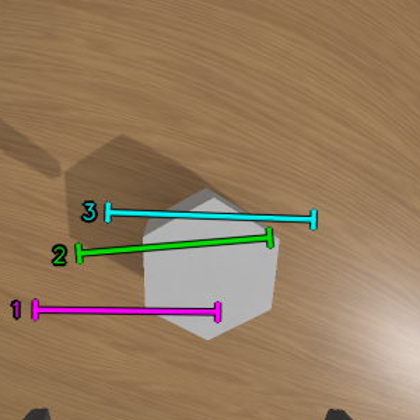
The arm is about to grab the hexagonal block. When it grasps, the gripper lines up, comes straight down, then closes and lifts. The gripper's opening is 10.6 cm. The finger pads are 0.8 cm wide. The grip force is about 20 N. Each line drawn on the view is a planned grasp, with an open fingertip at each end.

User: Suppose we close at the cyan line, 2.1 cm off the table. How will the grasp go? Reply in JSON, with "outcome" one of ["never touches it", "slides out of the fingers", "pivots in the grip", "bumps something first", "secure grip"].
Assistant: {"outcome": "slides out of the fingers"}
